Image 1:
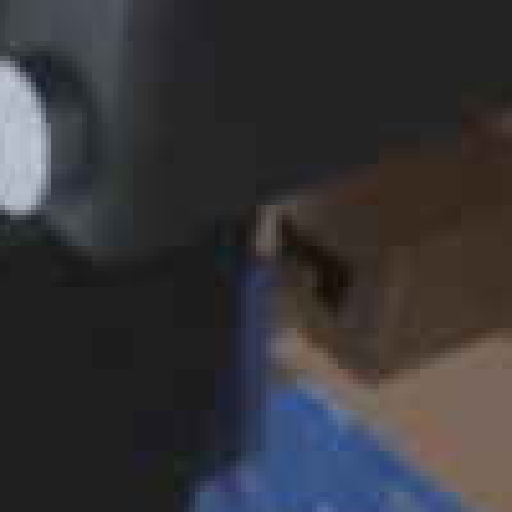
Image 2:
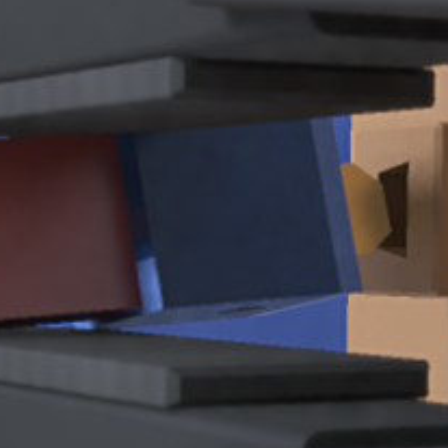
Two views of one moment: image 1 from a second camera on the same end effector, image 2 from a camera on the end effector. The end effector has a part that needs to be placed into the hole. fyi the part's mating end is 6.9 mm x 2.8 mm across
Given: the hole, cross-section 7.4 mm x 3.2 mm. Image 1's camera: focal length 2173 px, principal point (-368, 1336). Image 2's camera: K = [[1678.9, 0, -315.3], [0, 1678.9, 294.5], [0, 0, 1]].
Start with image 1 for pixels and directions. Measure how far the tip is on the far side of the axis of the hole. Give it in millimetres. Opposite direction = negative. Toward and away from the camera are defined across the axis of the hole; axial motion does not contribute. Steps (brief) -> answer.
Image 1: tip at (295, 275), hole at (311, 266)
Image 2: tip at (379, 210), hole at (392, 210)
Let g be the gap along the axis, d the offset away from image 1's camera, and s the offset downward in image 1
s ≈ 0.1 mm
In image 1 it looks 0.9 mm out along the axis: 0.8 g + 0.6 d = 0.9
In image 2 it looks 0.0 mm across the axis (down is positive): -0.75 d + 0.66 s = 0.0
Solving: g = 1.1 mm, d = 0.1 mm
Final answer: 0.1

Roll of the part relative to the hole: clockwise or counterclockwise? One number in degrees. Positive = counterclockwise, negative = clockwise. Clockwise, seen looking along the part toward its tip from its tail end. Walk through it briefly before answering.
Across its tip, its midline runs from (294, 288) to (295, 261)
Matched to the hole, that would run from (292, 287) to (297, 262)
So it's rolled about 12° counterclockwise
Final answer: 12

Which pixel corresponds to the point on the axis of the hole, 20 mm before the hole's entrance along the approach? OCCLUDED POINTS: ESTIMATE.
(22, 382)

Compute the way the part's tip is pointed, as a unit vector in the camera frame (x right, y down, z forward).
[0.85, -0.48, 0.23]

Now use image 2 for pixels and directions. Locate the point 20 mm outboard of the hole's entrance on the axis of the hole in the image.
(174, 208)

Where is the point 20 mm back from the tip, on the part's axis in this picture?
(159, 225)

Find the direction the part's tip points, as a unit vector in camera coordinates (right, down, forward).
[0.94, -0.07, 0.34]

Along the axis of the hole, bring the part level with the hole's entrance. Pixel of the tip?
(390, 210)

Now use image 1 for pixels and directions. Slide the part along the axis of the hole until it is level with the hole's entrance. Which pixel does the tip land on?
(310, 268)
